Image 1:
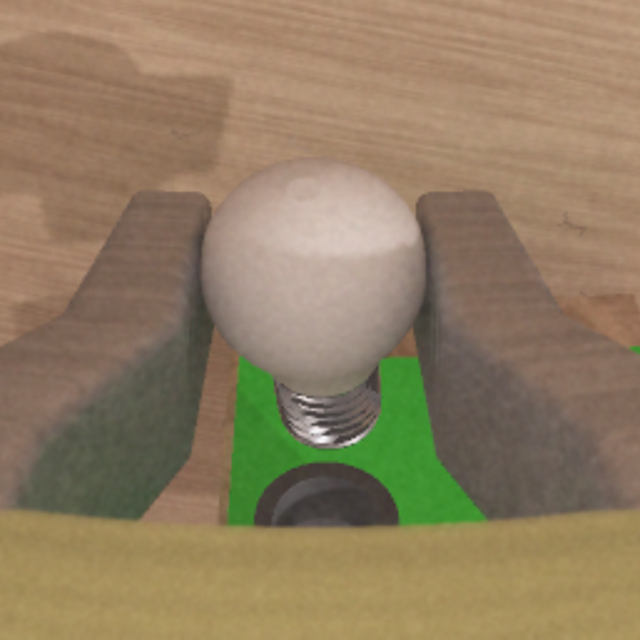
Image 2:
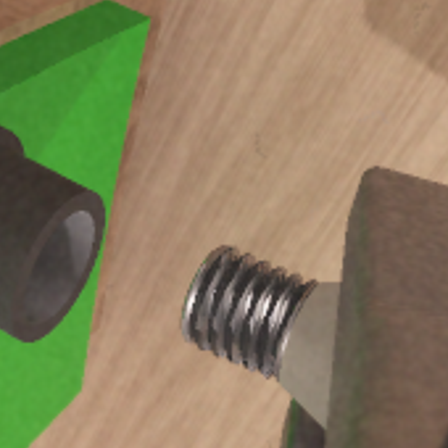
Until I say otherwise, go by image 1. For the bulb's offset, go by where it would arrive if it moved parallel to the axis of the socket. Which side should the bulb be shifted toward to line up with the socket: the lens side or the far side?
the lens side
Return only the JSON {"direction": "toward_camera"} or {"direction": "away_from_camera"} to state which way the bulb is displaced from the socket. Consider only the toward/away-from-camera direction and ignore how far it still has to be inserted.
{"direction": "away_from_camera"}
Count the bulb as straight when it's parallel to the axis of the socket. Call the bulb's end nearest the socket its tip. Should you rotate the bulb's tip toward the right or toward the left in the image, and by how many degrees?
Toward the left, 5°
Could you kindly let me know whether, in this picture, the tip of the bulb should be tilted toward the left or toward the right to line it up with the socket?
The tip should be tilted toward the left.
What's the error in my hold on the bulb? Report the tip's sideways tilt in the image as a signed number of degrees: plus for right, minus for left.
5°
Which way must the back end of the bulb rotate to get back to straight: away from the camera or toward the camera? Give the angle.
Away from the camera, 2°
